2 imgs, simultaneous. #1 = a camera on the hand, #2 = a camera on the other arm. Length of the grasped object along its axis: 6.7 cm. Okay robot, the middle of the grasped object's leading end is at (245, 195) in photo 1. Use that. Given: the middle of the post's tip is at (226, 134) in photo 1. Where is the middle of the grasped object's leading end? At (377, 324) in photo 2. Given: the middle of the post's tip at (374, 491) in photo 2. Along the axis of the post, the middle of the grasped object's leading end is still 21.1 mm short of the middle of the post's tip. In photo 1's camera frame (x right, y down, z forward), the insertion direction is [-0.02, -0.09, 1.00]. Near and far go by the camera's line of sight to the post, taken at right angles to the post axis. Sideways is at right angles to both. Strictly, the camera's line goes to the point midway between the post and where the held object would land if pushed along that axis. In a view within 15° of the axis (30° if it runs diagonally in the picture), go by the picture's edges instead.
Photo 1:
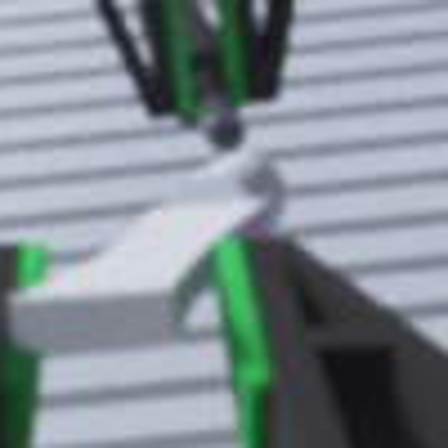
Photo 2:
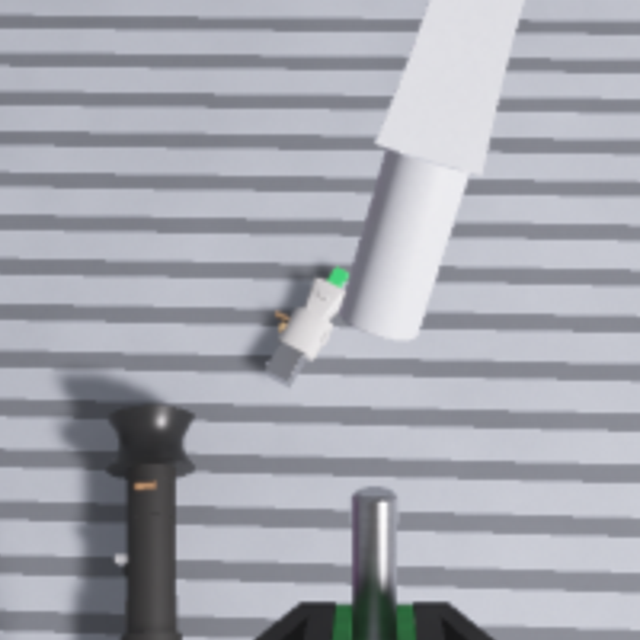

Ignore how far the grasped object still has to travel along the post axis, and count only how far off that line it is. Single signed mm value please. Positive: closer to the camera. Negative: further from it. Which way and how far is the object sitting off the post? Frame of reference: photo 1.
-2.0
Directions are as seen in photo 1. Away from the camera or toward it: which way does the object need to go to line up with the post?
toward
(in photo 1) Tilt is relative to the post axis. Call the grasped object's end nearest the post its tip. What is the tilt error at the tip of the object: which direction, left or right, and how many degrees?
Right, 13°
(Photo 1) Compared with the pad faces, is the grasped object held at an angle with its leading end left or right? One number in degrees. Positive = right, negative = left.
+15
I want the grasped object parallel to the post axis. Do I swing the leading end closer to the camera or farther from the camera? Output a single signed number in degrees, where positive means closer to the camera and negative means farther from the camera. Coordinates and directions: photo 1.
+15
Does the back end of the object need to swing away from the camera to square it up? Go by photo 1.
Yes
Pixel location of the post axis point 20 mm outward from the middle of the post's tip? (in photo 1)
(245, 174)
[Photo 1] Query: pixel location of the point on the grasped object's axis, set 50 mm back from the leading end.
(146, 276)
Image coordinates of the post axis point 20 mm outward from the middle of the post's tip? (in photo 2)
(374, 336)
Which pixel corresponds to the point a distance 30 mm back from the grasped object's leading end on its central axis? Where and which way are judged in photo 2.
(449, 88)
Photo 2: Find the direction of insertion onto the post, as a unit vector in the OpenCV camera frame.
[0.00, 0.99, 0.16]
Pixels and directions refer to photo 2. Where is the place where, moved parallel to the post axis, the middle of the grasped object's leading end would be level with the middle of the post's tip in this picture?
(377, 486)
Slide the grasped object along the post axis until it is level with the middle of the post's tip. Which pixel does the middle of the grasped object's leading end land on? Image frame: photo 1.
(225, 150)
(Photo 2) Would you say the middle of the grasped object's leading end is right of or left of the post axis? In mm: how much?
right, 0.4 mm
